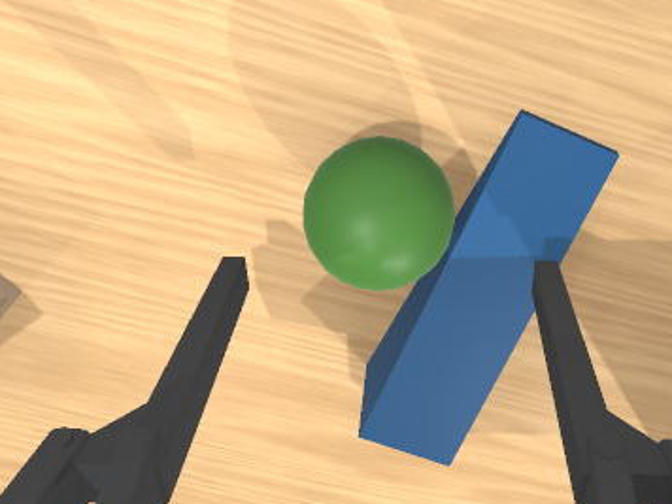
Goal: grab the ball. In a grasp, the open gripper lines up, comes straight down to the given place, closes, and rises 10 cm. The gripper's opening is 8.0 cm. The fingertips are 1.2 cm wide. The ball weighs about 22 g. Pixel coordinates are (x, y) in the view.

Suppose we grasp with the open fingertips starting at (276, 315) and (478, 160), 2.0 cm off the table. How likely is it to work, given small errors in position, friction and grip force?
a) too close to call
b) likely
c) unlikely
b
